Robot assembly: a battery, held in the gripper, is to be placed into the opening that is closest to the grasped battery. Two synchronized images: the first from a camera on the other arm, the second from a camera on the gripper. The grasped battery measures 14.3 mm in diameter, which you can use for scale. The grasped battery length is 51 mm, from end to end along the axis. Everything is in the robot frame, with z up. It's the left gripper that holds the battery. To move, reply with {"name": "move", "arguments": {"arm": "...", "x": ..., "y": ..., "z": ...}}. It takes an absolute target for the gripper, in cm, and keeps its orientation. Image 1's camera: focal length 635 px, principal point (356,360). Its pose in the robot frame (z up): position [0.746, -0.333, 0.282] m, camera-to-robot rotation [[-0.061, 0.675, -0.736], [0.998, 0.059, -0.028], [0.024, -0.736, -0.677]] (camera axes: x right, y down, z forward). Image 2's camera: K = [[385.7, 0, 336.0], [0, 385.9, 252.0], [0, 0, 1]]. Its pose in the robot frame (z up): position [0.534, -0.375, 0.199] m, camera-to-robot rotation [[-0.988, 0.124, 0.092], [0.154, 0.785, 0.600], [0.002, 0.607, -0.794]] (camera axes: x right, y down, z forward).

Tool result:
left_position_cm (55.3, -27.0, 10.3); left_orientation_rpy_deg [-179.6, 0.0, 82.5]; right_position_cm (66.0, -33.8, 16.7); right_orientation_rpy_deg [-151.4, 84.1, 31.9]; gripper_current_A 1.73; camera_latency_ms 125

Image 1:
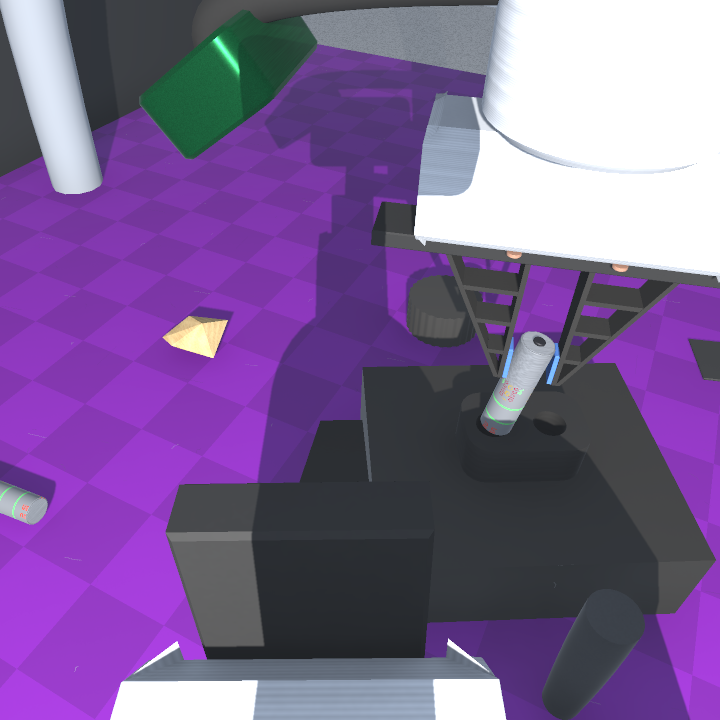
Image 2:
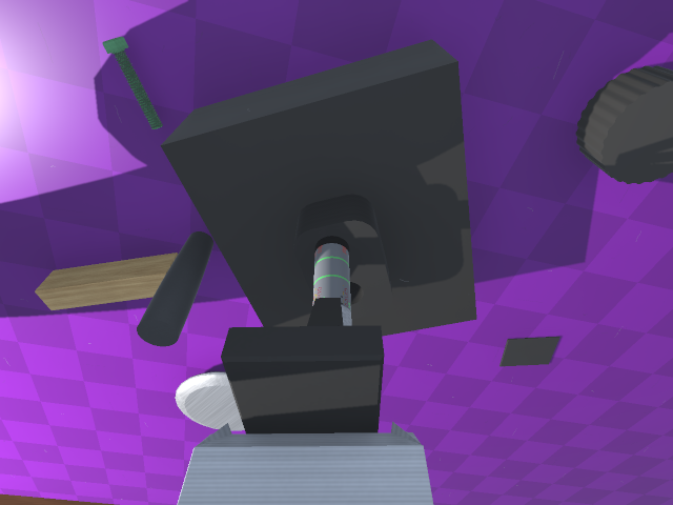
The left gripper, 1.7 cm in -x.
{"name": "move", "arguments": {"arm": "left", "x": 53.6, "y": -27.0, "z": 10.3}}
